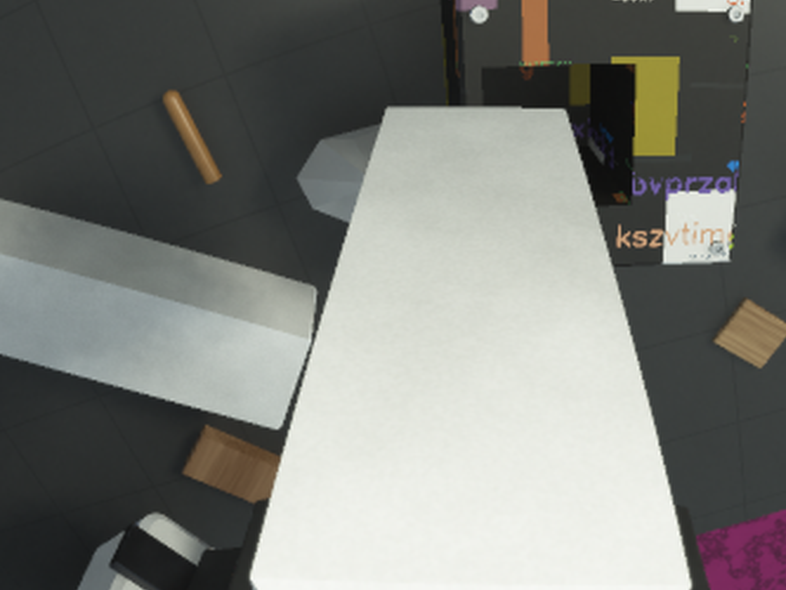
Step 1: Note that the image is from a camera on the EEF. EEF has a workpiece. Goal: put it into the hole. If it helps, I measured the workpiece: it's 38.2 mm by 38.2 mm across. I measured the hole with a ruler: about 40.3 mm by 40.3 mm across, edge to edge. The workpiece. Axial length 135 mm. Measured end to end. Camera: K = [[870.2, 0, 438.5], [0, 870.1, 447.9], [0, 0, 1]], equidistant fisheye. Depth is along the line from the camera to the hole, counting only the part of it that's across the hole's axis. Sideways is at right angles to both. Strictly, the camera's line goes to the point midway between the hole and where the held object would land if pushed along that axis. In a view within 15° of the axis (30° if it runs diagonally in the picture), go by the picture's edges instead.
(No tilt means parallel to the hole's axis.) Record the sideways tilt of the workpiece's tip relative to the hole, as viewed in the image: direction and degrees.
Right, 6°

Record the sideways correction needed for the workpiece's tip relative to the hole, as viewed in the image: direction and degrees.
Left, 6°

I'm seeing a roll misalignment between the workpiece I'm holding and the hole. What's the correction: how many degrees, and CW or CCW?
2° CCW

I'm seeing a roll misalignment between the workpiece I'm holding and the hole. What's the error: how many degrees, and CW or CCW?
2° CW

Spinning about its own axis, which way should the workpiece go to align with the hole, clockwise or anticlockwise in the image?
It should go anticlockwise.

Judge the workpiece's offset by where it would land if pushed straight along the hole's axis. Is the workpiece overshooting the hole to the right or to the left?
left
